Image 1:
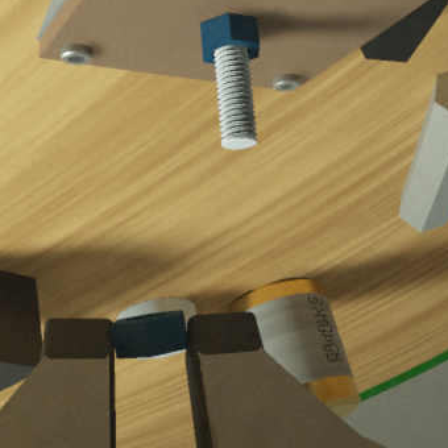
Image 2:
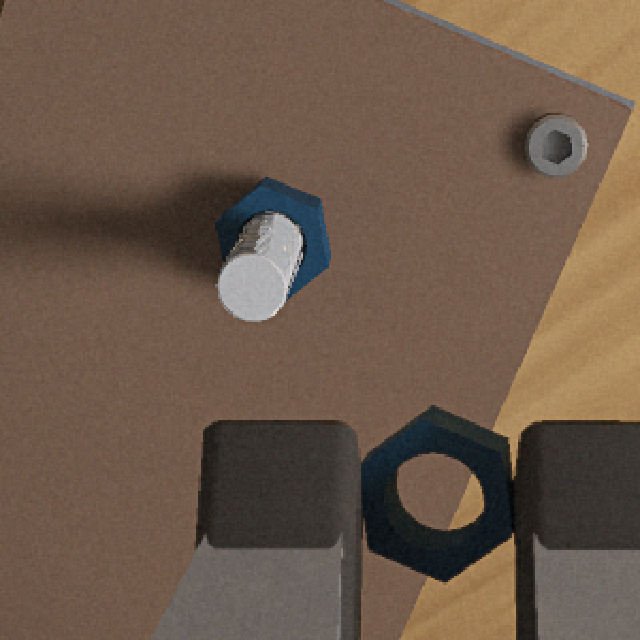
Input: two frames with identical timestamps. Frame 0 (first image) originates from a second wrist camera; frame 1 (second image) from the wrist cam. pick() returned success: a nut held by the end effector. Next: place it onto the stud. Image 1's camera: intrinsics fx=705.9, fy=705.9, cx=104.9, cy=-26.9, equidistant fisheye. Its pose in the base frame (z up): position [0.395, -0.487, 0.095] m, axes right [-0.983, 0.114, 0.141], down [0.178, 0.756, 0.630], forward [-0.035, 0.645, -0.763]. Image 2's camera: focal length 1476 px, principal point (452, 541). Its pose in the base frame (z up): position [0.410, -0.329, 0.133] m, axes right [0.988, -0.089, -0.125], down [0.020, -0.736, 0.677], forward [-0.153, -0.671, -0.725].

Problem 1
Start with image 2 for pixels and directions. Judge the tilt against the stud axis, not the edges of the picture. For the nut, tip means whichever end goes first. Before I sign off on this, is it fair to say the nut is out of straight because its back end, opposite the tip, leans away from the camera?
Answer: No
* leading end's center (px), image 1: (147, 316)
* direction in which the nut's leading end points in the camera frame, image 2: [0.12, -0.28, 0.95]
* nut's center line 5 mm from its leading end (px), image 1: (153, 350)
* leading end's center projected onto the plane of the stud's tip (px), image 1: (141, 135)
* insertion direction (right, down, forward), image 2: [-0.01, -0.40, 0.92]
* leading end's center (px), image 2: (443, 483)
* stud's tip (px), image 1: (239, 144)
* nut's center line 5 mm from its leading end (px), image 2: (434, 502)
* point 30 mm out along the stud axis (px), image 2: (197, 402)
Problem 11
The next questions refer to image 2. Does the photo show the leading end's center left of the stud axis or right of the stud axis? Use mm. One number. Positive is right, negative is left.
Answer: 17.0
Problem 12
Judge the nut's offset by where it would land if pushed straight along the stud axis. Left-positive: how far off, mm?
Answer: -17.0 mm
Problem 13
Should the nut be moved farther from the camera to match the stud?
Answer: No
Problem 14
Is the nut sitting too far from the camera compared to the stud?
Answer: Yes
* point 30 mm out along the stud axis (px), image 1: (253, 332)
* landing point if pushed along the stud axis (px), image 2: (443, 367)
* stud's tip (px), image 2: (251, 288)
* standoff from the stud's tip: 27.0 mm
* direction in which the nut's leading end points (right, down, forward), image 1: [-0.15, -0.91, 0.39]
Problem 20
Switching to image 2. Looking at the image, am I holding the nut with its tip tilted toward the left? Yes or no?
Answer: No
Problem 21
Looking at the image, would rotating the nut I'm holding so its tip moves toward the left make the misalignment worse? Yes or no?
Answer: No
